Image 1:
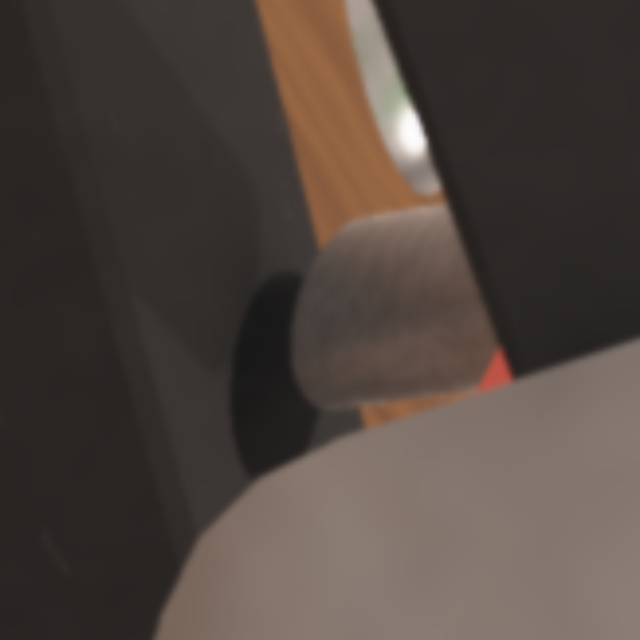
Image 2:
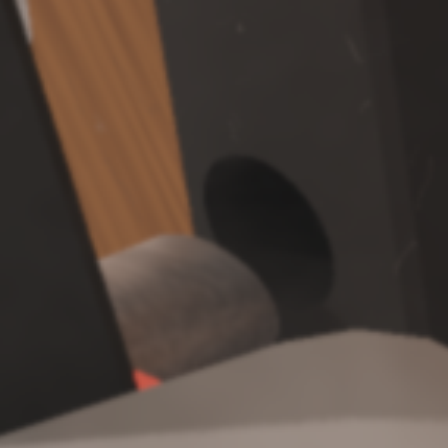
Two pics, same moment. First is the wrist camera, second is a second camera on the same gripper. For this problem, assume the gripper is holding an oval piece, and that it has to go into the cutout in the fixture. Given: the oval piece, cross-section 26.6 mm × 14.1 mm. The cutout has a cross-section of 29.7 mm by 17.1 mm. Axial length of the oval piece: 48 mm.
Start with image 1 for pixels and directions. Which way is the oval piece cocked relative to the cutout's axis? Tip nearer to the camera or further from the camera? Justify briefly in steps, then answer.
Tip at (353, 309)
10 mm back along its center line: (454, 294)
If it were straight, that would be at (460, 293)
The difference has a component of 4.6 px nearer to the camera
At about 2.74 px/mm, that's 4.6 / 2.74 = 1.7 mm
Its rear end leans asin(1.7 / 10) = 10° that way, so its tip points further from the camera
Answer: Further
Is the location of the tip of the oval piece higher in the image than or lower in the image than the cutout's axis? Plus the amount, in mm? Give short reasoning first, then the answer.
Tip at (353, 309), cutout at (281, 374)
Gap along the axis ≈ 8.2 mm
Pushed straight in, it lands at (266, 322)
Its miss has a component of 53.6 px toward the top of the picture
Scale that way ≈ 11.08 px/mm
Offset = 53.6 / 11.08 = 4.8 mm
Answer: Higher, 4.8 mm
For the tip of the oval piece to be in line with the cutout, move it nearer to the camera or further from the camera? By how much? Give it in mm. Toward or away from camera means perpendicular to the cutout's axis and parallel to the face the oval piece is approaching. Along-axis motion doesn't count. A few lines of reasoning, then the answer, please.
Image 1: tip at (353, 309), cutout at (281, 374)
Image 2: tip at (203, 295), cutout at (263, 230)
Let g be the gap along the axis, d the offset away from image 1's camera, and s the offset downward in image 1
s ≈ -4.8 mm
In image 1 it looks 7.1 mm out along the axis: 0.94 g + 0.33 d = 7.1
In image 2 it looks 5.1 mm across the axis (down is positive): -0.63 d - 0.77 s = 5.1
Solving: g = 8.3 mm, d = -2.2 mm
Answer: Further, 2.2 mm
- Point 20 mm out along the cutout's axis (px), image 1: (492, 344)
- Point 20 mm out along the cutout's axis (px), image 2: (96, 277)
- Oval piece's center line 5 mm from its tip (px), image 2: (166, 311)
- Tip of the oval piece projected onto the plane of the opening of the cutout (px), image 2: (271, 275)
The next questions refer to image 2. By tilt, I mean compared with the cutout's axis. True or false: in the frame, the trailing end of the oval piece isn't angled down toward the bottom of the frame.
False
